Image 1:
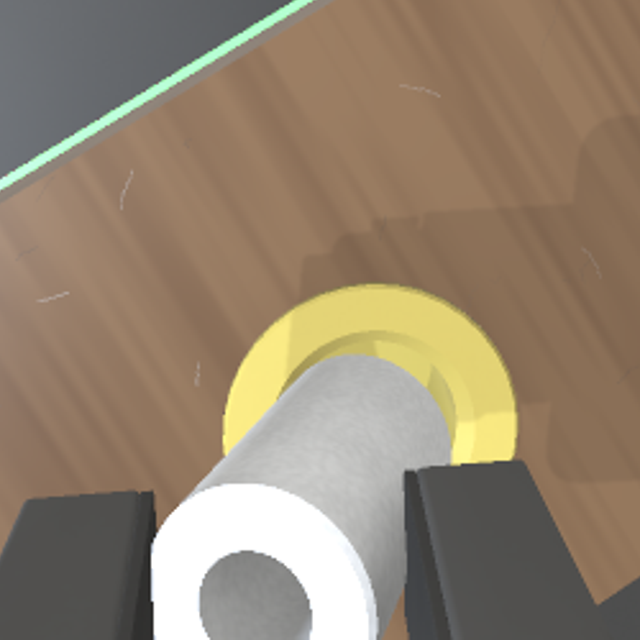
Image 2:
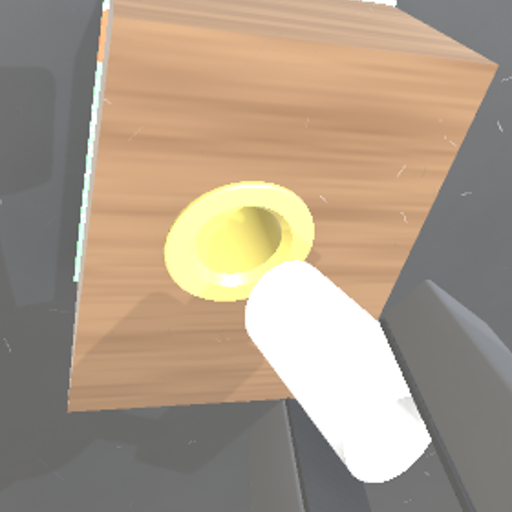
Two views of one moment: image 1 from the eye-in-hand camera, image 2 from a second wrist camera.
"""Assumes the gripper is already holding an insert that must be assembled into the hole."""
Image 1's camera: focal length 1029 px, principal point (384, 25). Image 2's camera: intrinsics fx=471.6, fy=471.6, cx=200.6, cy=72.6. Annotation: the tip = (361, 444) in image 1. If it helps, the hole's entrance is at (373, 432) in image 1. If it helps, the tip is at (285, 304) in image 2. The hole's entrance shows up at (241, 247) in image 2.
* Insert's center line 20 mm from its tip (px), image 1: (298, 543)
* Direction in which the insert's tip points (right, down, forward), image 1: [0.25, -0.03, 0.97]
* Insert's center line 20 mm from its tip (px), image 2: (352, 375)
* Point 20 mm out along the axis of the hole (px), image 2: (266, 325)
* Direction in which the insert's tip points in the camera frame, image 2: [-0.39, -0.15, 0.91]
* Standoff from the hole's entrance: 15.0 mm
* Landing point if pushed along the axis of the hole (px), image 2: (264, 249)
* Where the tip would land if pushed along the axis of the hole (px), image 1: (351, 389)
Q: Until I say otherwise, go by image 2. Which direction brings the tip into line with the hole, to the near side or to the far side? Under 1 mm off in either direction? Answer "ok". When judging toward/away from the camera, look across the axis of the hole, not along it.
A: Near side
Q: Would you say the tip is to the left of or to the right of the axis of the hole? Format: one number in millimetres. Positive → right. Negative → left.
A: 5.1
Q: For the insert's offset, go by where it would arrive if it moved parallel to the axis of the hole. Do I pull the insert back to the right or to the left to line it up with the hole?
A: left
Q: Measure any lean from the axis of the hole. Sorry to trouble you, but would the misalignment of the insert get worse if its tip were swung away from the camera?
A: Yes
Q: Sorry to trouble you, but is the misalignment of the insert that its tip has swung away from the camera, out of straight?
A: Yes
